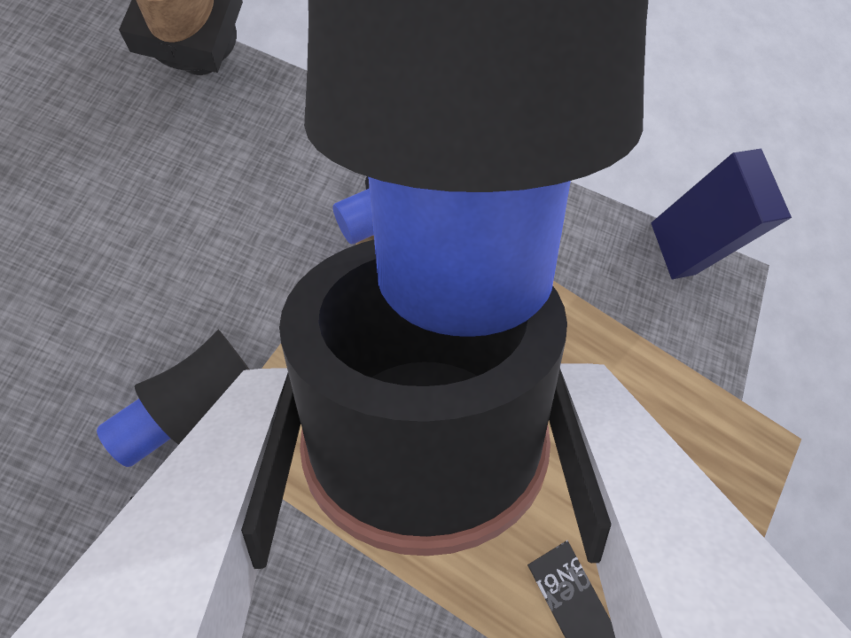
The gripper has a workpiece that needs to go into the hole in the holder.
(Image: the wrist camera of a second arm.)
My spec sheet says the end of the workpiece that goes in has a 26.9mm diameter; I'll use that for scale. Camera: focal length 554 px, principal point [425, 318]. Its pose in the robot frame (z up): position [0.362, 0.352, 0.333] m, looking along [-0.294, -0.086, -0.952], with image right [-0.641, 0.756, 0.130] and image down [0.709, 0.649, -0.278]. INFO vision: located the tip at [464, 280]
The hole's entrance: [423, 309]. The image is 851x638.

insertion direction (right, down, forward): [0.01, 0.76, 0.65]
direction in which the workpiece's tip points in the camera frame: [0.02, 0.75, 0.67]
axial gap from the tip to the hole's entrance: 0.4 mm
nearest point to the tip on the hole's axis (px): [423, 307]
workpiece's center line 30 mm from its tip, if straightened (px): [473, 81]
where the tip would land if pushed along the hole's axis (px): [464, 282]
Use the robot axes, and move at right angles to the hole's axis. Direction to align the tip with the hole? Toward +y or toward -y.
-y
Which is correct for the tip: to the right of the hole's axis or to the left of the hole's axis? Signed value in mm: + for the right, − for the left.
6.2
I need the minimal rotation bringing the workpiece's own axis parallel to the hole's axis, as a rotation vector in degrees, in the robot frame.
[0, -1, 0]
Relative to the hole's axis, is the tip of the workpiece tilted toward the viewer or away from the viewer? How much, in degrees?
away, 0.9°
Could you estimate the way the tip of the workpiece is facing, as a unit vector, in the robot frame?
[0.32, 0.44, -0.84]
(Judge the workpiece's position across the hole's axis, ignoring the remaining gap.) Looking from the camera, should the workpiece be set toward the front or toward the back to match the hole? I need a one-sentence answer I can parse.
It should be set toward the front.
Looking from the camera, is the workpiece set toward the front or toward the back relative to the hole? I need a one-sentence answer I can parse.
It is set toward the back.
